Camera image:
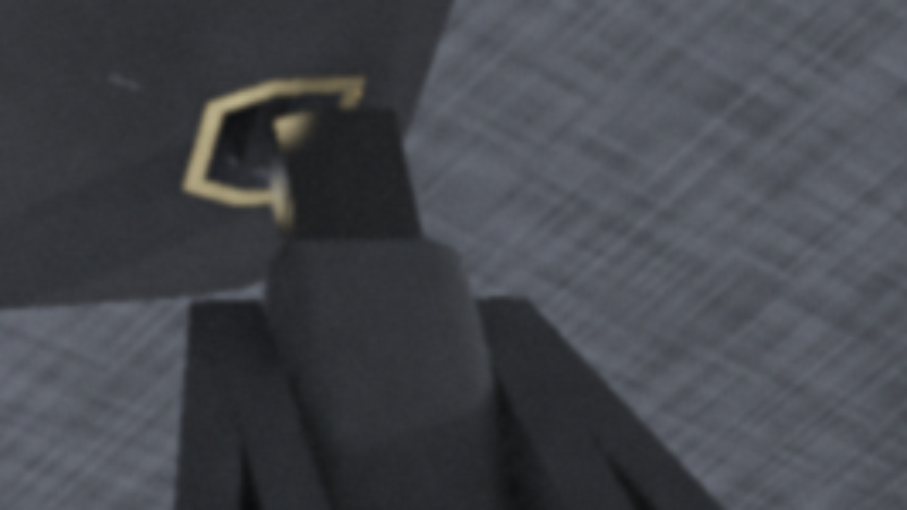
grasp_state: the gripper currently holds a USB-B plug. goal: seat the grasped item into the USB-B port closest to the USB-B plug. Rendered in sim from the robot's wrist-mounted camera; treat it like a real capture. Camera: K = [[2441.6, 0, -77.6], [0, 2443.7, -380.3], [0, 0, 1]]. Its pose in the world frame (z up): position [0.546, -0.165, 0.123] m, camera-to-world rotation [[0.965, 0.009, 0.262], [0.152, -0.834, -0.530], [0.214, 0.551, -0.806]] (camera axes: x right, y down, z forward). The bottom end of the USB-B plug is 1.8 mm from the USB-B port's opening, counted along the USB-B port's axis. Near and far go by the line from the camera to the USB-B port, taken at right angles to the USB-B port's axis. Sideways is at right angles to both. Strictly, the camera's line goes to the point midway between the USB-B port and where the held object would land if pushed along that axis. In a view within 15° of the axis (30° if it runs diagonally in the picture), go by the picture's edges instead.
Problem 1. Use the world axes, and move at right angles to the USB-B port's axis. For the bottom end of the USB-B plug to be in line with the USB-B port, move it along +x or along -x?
-x
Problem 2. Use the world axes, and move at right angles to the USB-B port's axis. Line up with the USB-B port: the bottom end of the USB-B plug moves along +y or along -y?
-y
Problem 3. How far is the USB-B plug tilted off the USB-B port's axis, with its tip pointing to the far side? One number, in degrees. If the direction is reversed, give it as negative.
4.9
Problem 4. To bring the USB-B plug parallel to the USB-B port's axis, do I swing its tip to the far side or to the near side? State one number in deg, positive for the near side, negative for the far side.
4.9
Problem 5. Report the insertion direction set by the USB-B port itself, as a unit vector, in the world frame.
[0.00, 0.00, -1.00]
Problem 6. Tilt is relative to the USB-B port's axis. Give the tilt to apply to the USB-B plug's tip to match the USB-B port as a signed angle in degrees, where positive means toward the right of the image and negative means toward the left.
-11.1°
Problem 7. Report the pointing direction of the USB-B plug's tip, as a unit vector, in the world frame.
[0.21, 0.03, -0.98]
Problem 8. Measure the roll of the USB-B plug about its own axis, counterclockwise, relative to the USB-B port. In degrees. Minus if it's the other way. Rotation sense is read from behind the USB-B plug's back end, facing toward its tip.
9.5
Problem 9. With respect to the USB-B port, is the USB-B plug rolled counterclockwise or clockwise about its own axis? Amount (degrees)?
Counterclockwise, 9.5°
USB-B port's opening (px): (270, 142)
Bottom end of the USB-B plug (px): (330, 149)
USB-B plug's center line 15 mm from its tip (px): (366, 339)
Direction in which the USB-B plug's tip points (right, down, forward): [0.00, -0.56, 0.83]
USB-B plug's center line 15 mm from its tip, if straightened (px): (419, 335)
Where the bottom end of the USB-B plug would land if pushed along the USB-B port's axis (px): (320, 128)
